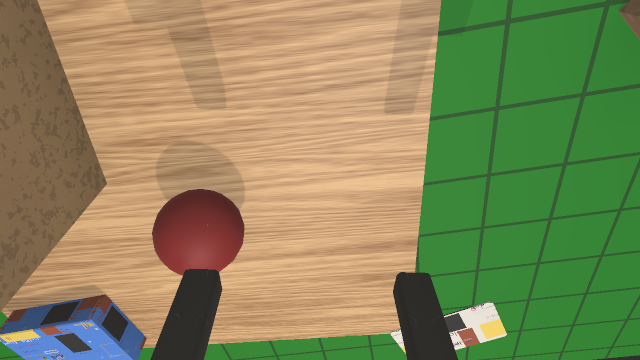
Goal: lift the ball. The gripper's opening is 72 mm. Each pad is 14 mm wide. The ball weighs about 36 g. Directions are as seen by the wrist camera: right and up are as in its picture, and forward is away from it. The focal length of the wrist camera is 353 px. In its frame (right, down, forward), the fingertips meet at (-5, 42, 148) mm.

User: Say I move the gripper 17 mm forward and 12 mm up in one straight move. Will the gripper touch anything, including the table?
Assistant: No

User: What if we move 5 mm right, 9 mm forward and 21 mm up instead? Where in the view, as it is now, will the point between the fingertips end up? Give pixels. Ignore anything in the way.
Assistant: (319, 226)

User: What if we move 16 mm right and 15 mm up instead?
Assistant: (347, 244)

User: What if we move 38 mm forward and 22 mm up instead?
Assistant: (310, 217)

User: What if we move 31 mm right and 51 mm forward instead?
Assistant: (365, 253)

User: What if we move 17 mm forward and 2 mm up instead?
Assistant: (309, 265)

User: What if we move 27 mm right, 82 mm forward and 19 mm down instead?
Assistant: (353, 273)
